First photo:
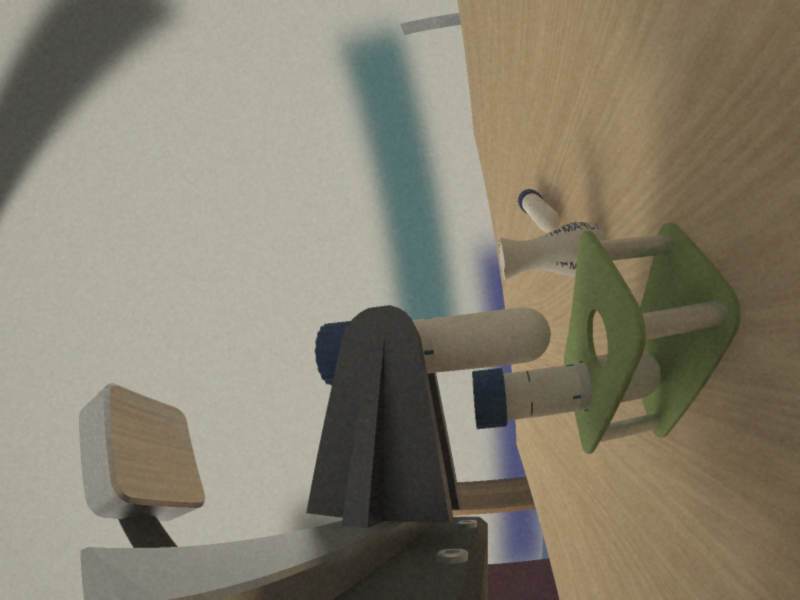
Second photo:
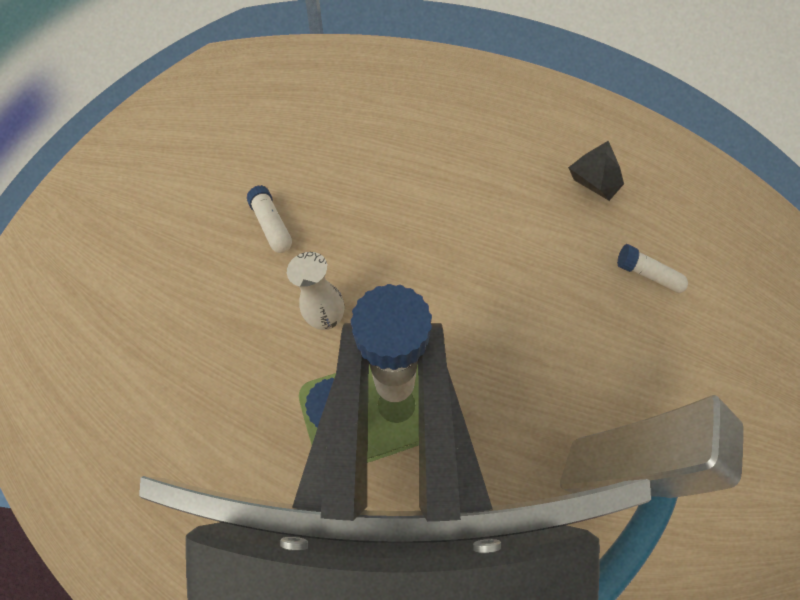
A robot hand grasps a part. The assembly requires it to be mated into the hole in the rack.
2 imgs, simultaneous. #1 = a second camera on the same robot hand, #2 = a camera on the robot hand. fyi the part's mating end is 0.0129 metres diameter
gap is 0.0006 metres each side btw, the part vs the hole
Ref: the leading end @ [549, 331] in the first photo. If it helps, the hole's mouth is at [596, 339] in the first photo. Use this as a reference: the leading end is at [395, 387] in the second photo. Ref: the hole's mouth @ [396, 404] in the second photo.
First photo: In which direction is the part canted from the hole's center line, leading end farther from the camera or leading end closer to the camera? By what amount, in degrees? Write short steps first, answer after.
If it were straight, the part would be seen about 78° from end-on
It's seen about 78° from end-on
Its rear end leans 78 - 78 = 0°
So: 0 deg
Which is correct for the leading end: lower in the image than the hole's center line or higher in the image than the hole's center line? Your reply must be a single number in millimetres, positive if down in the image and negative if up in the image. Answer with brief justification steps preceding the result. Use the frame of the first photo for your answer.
Leading end at [549, 331], hole at [596, 339]
Gap along the axis ≈ 10.9 mm
Pushed straight in, it lands at [592, 325]
Its miss has a component of 14.9 px up in the image
Scale that way ≈ 4.29 px/mm
Offset = 14.9 / 4.29 = 3.5 mm
So: -3.5
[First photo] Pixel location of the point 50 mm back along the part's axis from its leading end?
[345, 353]
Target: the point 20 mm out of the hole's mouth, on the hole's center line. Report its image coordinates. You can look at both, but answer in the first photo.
[514, 351]
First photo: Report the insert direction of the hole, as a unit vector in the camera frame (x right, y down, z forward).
[0.97, -0.12, -0.22]
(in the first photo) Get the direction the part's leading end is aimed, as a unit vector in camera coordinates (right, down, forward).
[0.97, -0.12, -0.22]
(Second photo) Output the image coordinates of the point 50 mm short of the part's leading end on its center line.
[391, 328]
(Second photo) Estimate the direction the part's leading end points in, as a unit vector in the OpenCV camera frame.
[0.00, 0.49, 0.87]
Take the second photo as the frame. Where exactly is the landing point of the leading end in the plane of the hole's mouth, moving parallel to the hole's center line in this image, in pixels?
[395, 394]
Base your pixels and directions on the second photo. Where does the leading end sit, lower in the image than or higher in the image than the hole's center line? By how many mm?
higher, 3.9 mm
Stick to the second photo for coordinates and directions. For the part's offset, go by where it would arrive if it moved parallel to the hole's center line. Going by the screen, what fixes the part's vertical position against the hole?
Bring it lower
